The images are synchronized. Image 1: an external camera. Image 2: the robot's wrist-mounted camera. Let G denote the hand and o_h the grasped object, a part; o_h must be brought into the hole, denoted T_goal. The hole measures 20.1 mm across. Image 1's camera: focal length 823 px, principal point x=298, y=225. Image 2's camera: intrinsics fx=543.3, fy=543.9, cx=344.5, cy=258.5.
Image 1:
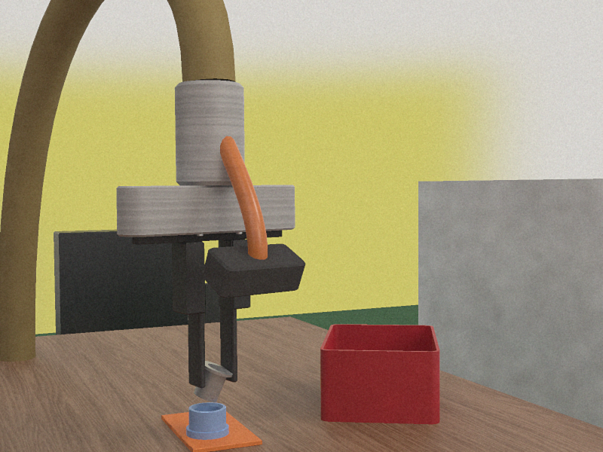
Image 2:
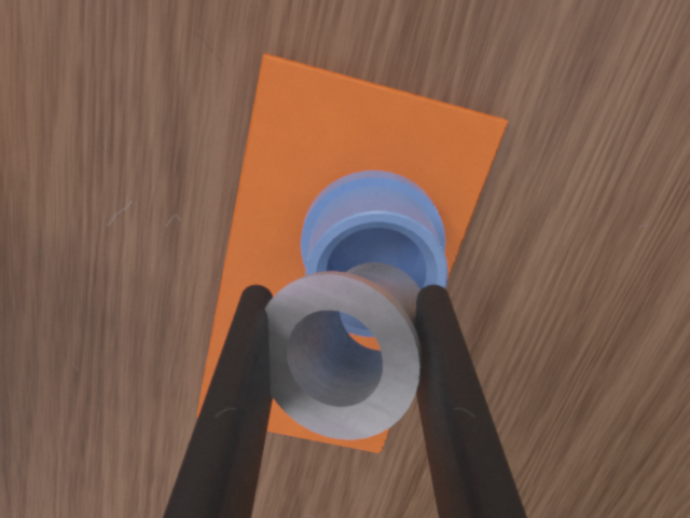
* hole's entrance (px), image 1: x=207, y=407
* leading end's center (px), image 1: x=205, y=396
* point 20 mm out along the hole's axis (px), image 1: x=206, y=380
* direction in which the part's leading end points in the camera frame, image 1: [-0.38, 0.92, 0.01]
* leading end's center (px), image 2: x=377, y=312
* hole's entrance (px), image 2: x=376, y=278
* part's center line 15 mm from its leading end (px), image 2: x=351, y=339
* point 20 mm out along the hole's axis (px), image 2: x=383, y=335
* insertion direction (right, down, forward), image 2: [0.00, -0.43, 0.90]
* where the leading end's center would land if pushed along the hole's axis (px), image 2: x=375, y=292
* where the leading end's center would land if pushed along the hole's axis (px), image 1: x=205, y=406
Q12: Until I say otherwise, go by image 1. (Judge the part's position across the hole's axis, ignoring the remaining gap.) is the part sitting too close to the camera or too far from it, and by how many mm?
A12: too far from the camera, 2.8 mm
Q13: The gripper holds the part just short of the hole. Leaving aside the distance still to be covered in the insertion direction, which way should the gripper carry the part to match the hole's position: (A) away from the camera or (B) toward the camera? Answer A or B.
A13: B
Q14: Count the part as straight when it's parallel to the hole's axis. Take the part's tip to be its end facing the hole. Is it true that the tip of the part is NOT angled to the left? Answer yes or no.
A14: no
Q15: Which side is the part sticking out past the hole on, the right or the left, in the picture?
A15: left
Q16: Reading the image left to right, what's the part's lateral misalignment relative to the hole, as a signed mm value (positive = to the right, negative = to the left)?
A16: -1.5 mm
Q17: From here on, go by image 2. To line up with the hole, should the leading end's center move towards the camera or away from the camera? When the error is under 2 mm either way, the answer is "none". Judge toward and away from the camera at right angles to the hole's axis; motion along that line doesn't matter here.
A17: towards
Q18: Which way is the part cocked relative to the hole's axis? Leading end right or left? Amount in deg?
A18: 17.5° right
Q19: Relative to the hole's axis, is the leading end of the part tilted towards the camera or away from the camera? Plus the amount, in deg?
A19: 15.3° away
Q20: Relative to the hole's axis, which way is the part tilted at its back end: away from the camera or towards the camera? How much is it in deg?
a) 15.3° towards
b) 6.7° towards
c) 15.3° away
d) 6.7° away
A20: a
